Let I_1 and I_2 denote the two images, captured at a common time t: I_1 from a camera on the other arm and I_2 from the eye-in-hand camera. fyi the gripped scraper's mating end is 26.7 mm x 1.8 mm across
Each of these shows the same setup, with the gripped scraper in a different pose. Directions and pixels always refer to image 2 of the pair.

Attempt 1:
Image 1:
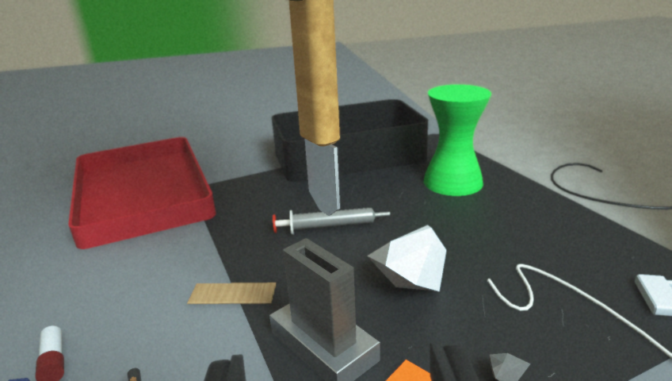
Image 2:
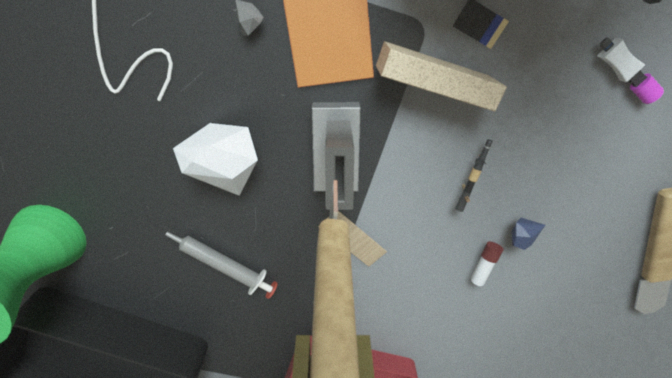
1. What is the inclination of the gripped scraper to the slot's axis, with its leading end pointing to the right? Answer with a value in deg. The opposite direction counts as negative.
0
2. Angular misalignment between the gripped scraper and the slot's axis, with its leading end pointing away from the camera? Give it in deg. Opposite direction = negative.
0
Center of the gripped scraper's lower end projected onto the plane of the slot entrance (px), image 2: x=332, y=173
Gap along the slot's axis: 29.4 mm

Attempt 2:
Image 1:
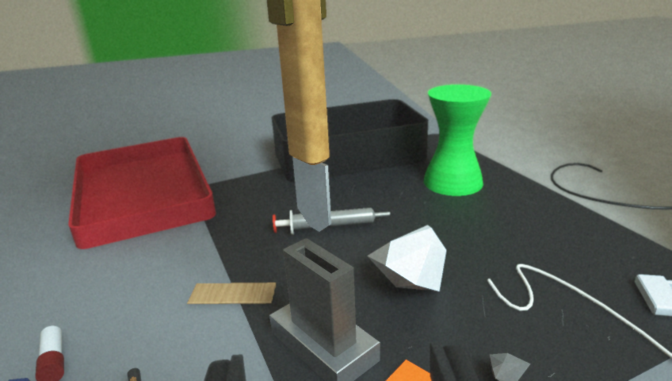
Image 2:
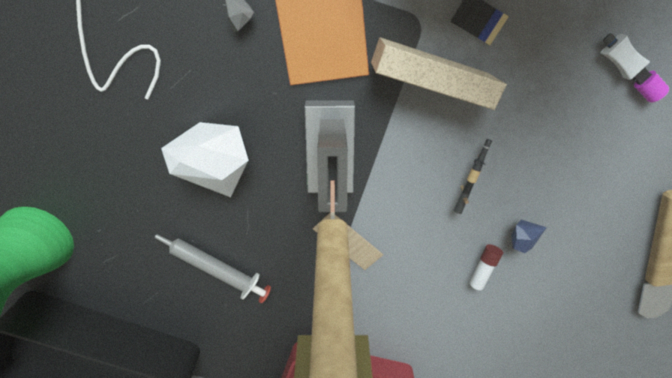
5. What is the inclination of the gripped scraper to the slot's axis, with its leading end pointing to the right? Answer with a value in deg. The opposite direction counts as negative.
0
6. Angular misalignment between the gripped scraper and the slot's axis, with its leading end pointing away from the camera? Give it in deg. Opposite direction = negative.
0
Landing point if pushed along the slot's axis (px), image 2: x=332, y=180
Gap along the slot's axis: 19.7 mm

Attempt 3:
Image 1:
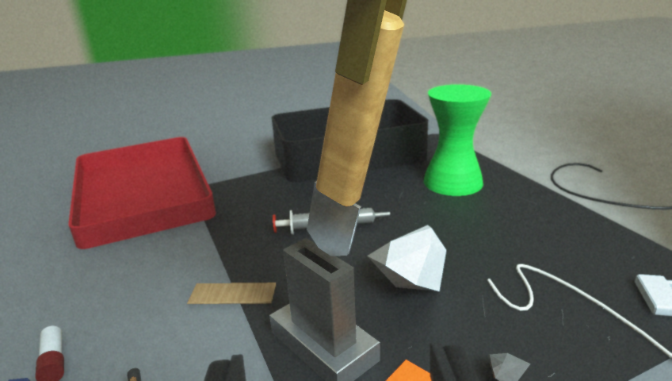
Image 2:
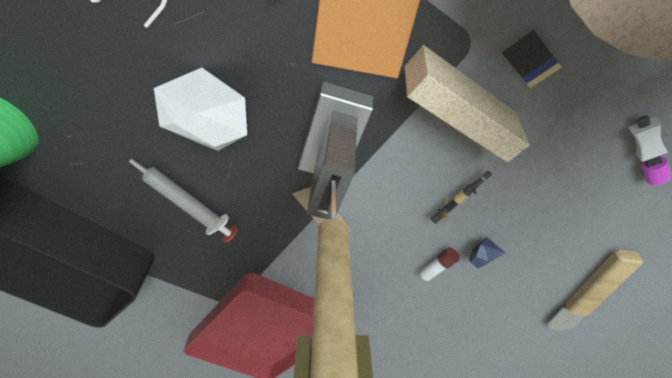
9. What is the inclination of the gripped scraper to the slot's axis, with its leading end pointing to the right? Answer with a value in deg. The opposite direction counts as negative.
-3
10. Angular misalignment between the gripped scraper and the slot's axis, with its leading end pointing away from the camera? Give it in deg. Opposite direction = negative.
17
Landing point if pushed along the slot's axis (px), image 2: x=333, y=185
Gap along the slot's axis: 9.0 mm
